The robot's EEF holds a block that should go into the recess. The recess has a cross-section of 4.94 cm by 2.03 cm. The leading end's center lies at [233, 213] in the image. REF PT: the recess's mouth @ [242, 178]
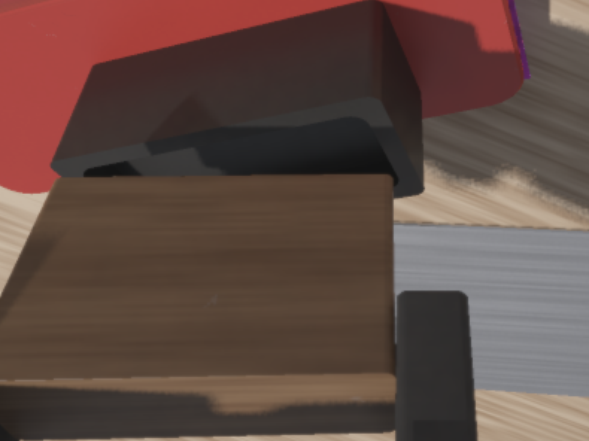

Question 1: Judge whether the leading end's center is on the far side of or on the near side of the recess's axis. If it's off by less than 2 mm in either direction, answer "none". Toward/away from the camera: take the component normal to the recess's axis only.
near side
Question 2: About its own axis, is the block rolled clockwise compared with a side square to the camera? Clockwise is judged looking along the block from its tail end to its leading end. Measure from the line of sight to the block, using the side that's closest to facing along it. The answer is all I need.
no
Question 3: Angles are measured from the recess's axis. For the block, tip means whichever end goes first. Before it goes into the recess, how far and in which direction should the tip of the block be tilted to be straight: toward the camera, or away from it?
5.4° toward the camera
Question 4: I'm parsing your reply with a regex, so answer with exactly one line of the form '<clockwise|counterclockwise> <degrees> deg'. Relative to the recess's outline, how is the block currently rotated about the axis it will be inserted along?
clockwise 17.5 deg
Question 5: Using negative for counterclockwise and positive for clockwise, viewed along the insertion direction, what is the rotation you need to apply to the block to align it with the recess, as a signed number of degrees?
-17.5°
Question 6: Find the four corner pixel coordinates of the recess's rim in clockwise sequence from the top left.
[75, 171], [363, 113], [403, 186], [146, 231]
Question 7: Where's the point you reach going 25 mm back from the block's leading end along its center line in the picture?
[198, 388]
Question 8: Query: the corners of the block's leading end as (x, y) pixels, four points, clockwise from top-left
[51, 177], [393, 173], [393, 244], [91, 248]
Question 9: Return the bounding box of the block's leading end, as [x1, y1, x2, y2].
[51, 173, 393, 248]
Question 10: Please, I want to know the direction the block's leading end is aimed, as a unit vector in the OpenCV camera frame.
[-0.03, -0.68, 0.73]
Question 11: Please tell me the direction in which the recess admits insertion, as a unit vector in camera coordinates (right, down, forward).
[-0.01, -0.75, 0.66]
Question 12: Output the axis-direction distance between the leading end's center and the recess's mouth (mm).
11.3 mm
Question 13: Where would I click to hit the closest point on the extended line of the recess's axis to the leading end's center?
[231, 240]
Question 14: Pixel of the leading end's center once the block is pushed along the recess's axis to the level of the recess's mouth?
[245, 149]
